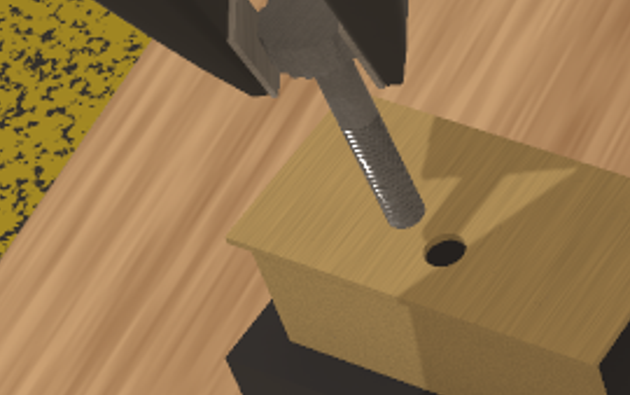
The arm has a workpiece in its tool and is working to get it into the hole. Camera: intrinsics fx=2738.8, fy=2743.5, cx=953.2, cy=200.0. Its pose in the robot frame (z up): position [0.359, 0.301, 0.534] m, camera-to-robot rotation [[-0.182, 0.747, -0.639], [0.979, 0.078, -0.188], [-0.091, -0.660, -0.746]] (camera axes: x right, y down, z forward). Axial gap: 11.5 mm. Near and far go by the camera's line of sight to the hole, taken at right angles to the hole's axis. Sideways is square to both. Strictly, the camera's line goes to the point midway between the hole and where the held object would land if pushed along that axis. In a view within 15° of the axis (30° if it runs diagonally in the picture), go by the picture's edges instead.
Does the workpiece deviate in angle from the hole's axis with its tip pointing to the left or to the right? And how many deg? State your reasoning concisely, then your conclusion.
Tip at [406, 214]
50 mm back along its center line: [318, 37]
If it were straight, that would be at [341, 34]
The difference has a component of 22.3 px to the left
At about 5.58 px/mm, that's 22.3 / 5.58 = 4.0 mm
Its top leans asin(4.0 / 50) = 5° that way, so its tip points to the right
So: 5° right

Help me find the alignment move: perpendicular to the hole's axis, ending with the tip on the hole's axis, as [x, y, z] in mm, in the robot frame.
[-1.1, 4.7, 0.0]

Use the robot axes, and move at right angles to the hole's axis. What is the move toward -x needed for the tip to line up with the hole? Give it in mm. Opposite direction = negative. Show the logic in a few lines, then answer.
Move to the right ≈ 4.6 mm, along [-0.53, 0.85, 0.00]
Move further from the camera ≈ -1.5 mm, along [-0.85, -0.53, 0.00]
x: 4.6 × -0.53 + -1.5 × -0.85 = -1.2 mm
So: +1.2

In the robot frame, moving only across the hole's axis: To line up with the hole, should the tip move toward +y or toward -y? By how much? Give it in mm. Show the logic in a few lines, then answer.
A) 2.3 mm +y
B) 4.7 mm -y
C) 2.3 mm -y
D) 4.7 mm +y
Move to the right ≈ 4.6 mm, along [-0.53, 0.85, 0.00]
Move further from the camera ≈ -1.5 mm, along [-0.85, -0.53, 0.00]
y: 4.6 × 0.85 + -1.5 × -0.53 = 4.7 mm
So: D

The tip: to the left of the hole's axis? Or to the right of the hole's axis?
Left

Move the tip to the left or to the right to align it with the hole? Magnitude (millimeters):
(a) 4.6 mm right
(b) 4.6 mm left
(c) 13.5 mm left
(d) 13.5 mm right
a

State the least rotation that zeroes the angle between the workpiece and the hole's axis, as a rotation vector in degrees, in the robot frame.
[-5, -1, 0]

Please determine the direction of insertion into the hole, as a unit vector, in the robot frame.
[0.00, 0.00, -1.00]

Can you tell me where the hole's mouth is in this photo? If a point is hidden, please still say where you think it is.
[444, 250]

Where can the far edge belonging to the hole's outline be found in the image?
[439, 235]

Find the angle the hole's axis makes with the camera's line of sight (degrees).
43

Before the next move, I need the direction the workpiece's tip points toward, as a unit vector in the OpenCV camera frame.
[0.17, 0.65, 0.74]

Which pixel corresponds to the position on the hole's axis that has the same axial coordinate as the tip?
[431, 212]

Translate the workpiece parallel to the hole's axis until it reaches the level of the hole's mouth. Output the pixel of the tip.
[420, 252]

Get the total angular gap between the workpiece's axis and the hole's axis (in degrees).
5
